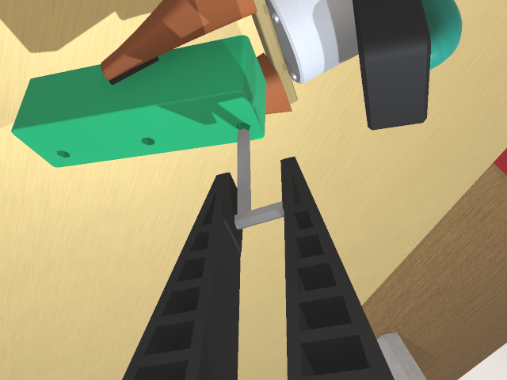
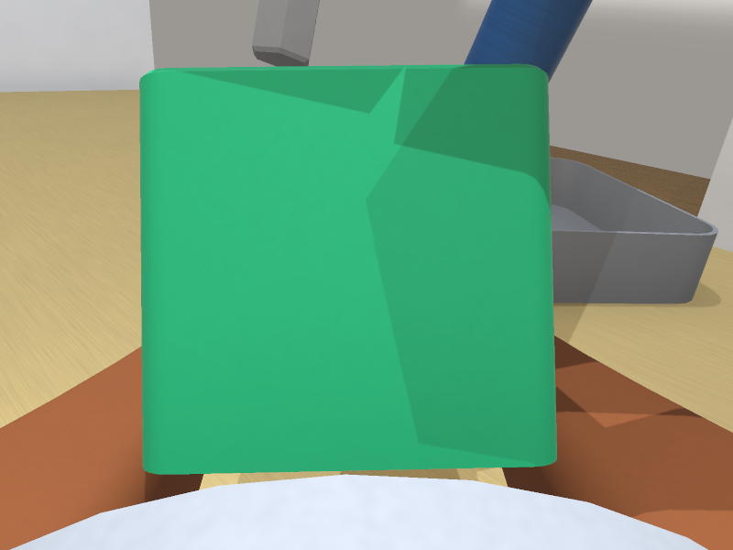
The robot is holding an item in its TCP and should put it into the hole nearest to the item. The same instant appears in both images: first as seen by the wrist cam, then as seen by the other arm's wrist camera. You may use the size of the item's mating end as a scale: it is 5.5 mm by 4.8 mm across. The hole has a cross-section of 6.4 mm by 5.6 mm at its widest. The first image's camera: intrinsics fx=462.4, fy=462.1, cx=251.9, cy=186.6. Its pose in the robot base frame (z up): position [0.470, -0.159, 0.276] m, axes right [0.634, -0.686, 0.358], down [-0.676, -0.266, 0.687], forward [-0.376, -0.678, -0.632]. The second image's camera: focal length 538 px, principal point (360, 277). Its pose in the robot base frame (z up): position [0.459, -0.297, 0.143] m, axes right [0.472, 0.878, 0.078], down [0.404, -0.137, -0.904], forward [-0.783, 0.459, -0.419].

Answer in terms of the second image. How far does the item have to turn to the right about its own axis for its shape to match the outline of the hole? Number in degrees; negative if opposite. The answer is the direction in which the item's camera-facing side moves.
-7
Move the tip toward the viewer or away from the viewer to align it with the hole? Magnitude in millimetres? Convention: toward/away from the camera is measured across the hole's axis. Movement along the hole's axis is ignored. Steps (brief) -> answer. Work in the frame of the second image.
The second image: tip at (280, 60), hole at (281, 97)
The first image: tip at (243, 133), hole at (243, 127)
Let g be the gap along the axis, d the offset away from the second image's camera, and s the offset to the right in the second image
s ≈ -0.1 mm
In the second image it looks 3.0 mm out along the axis: 0.94 g - 0.33 d = 3.0
In the first image it looks 0.3 mm across the axis (right is positive): -0.89 d - 0.46 s = 0.3
Solving: g = 3.1 mm, d = -0.3 mm
So: away, 0.3 mm
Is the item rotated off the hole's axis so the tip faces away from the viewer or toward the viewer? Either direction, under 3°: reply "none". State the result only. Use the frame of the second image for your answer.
away
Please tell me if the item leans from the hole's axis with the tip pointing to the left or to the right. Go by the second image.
left
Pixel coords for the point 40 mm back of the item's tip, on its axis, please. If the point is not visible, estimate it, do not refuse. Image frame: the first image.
(244, 207)
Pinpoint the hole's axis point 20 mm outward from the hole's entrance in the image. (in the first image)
(240, 167)
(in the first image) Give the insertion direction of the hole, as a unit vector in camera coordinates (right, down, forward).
[0.04, -0.87, 0.49]
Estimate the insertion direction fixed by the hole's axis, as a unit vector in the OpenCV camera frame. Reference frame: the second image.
[0.02, 1.00, -0.02]
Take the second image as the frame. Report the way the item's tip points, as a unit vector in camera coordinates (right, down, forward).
[-0.19, 0.98, 0.10]
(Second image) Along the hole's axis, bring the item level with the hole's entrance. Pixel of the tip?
(280, 96)
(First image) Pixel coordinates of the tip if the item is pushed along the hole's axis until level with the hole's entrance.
(243, 127)
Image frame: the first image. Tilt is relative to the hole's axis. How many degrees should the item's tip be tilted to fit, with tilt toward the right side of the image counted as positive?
3°
